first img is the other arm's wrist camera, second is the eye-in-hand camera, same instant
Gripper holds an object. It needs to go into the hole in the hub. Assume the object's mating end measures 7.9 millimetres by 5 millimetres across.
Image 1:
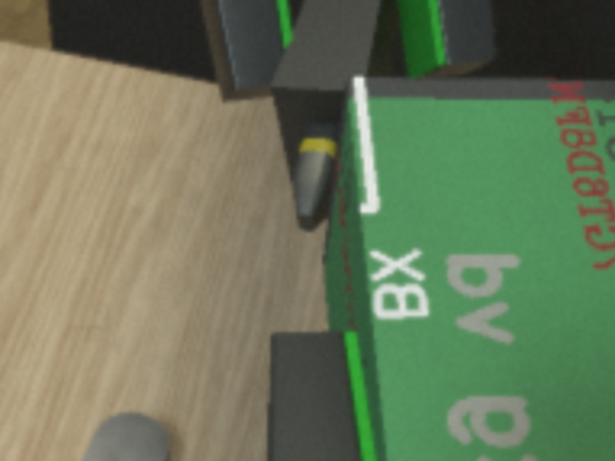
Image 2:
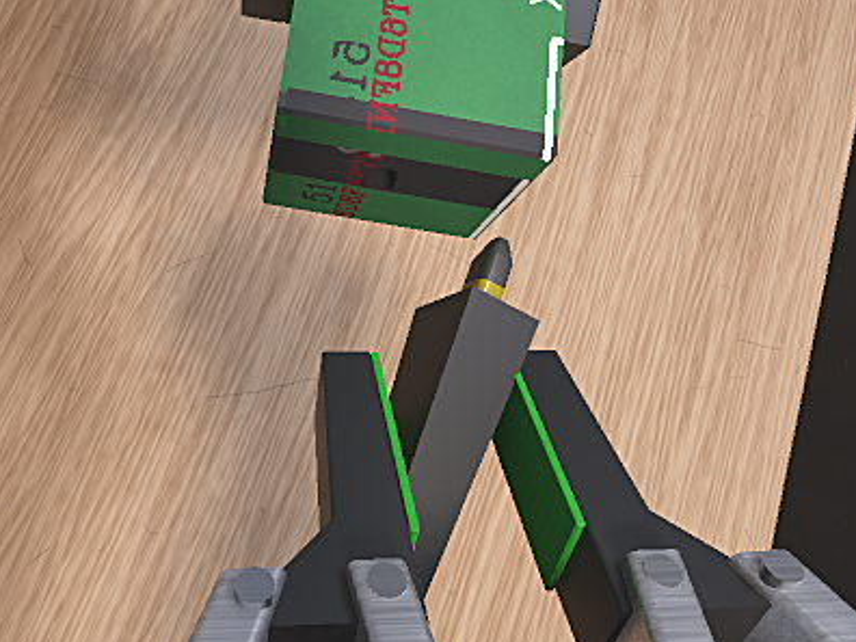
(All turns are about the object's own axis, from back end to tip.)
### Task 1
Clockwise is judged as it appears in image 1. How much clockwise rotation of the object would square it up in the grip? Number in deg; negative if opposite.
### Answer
+12
